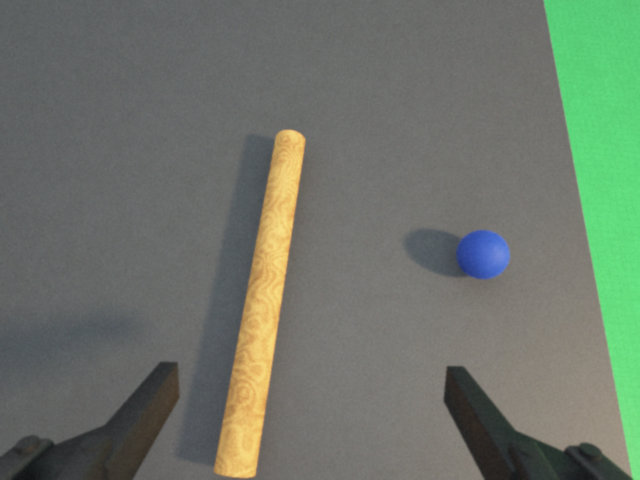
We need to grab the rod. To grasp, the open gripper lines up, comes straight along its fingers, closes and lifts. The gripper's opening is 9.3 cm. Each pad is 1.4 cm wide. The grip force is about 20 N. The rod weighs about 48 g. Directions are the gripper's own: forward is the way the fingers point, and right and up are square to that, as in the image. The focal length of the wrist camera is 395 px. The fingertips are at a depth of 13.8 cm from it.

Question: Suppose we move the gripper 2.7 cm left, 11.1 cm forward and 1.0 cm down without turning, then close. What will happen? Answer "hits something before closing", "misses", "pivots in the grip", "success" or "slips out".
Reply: success
